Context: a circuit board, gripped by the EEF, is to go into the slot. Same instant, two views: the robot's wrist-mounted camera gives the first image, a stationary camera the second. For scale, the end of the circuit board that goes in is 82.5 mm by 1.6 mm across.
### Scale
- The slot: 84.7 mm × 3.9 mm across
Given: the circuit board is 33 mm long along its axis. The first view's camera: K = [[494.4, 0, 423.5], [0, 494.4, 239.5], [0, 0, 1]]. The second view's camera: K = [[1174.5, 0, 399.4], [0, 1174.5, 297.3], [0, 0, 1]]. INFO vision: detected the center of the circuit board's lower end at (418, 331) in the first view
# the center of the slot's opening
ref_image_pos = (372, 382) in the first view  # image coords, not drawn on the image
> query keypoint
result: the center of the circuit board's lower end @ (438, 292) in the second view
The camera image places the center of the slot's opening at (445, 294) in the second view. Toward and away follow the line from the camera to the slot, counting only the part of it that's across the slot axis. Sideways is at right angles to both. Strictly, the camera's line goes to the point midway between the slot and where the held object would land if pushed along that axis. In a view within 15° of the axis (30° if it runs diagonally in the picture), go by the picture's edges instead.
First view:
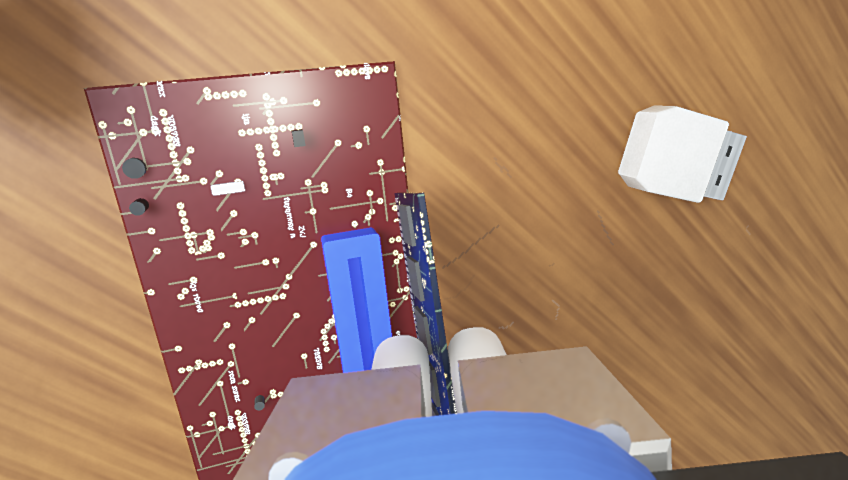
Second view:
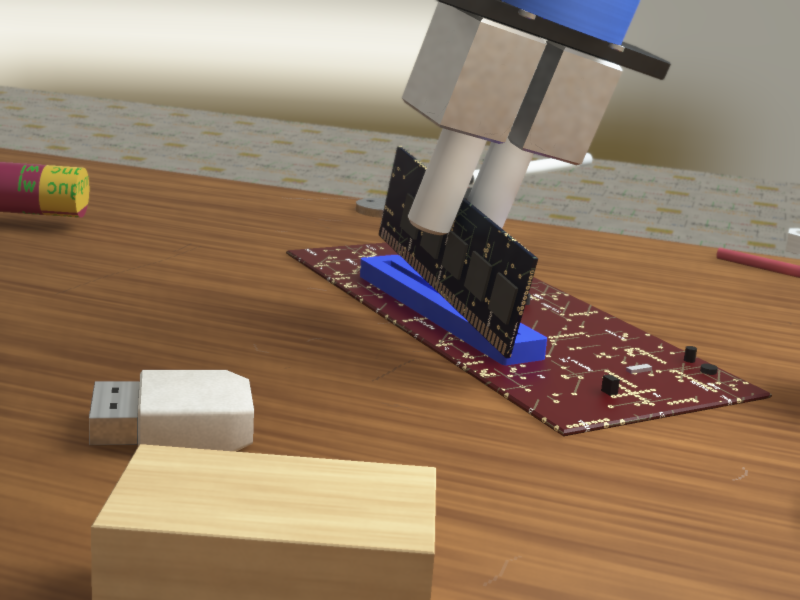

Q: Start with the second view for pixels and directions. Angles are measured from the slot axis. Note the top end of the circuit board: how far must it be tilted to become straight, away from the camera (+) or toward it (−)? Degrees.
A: 8°
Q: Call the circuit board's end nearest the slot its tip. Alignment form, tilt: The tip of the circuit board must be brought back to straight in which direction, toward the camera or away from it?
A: The tip must be brought back 8° toward the camera.
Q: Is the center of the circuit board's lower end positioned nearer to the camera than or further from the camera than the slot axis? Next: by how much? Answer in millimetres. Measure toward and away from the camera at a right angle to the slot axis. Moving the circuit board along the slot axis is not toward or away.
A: 24 mm nearer
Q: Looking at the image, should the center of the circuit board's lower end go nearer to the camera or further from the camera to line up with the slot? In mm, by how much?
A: 24 mm further
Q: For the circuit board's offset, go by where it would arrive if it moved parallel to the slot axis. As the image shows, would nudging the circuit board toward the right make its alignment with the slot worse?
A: No
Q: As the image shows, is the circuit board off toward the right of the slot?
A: No
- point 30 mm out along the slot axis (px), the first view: (393, 445)
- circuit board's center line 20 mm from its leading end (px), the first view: (434, 352)
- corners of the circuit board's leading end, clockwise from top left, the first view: (395, 199), (400, 198), (440, 453), (435, 454)
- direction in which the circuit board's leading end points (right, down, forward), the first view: [-0.21, -0.09, 0.97]
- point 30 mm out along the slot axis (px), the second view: (452, 208)
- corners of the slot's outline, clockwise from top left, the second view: (381, 261), (391, 260), (521, 334), (511, 335)
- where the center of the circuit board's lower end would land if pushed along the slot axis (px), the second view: (436, 316)
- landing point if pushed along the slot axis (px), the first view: (411, 319)
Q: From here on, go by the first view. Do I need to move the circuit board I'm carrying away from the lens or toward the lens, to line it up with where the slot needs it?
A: I need to move it away from the lens.
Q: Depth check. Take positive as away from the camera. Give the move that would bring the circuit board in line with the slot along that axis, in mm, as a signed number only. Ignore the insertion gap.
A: +15
